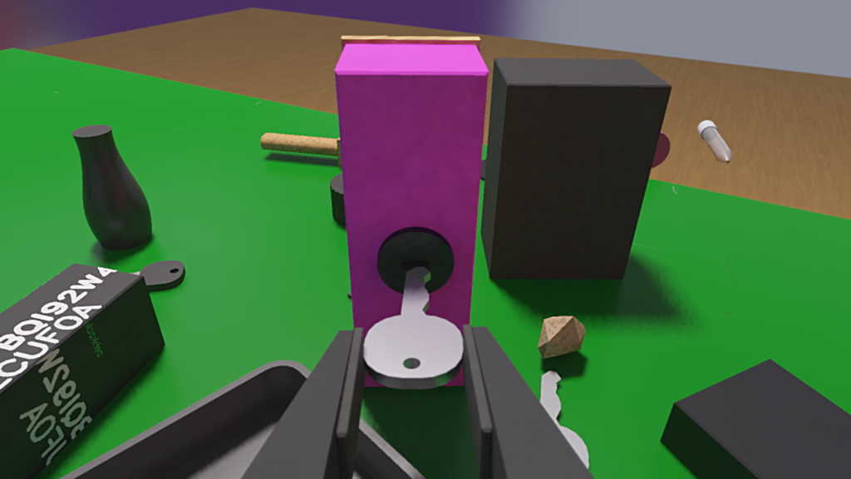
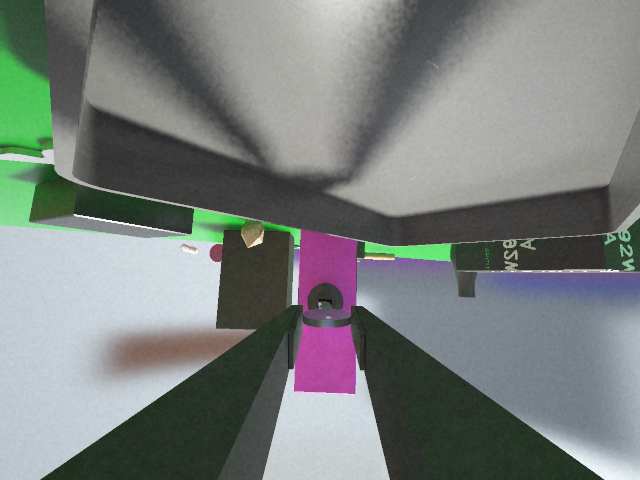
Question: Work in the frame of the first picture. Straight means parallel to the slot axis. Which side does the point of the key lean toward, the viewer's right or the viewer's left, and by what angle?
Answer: The viewer's right, 3.7°
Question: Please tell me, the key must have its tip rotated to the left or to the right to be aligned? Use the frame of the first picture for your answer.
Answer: To the left.
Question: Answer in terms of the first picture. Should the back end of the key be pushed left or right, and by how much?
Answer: Right, 3.7°
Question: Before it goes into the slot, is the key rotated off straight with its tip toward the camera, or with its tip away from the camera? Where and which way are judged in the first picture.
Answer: It's rotated with its tip away from the camera.
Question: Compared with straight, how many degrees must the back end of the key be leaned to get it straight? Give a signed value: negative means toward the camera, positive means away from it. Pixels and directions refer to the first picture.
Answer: +4.3°
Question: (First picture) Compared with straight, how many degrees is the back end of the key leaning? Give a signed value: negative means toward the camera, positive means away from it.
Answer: -4.3°
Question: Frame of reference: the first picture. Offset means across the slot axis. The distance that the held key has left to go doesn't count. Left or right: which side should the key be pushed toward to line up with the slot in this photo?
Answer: left
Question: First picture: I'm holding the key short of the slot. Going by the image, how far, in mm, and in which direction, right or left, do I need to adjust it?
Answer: 1.3 mm, left
